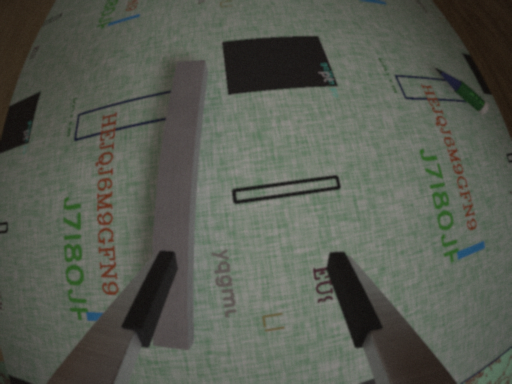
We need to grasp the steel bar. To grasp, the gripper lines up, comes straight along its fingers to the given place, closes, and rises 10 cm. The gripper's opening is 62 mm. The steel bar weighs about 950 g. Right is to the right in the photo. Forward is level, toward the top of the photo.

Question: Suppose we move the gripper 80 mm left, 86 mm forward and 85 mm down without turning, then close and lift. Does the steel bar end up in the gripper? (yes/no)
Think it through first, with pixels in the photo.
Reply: Open fingertips: (124, 151) and (192, 148)
Their height above the table: 7 mm
Way in: a finger hits the steel bar at (193, 159).
Answer: no

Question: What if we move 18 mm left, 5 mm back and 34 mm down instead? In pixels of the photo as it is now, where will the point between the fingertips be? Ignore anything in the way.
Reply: (219, 269)

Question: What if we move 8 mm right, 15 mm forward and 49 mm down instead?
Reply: (265, 234)

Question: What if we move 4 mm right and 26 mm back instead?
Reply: (262, 324)

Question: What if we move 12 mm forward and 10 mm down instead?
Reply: (252, 235)
